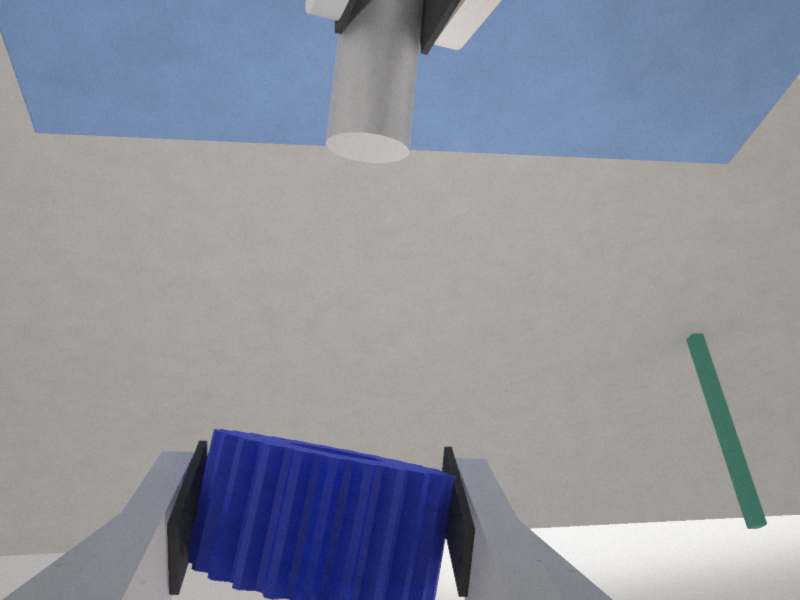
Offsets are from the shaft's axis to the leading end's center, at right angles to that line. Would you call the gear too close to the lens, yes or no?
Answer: Yes
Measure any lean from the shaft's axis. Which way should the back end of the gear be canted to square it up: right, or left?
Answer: It should be canted right.
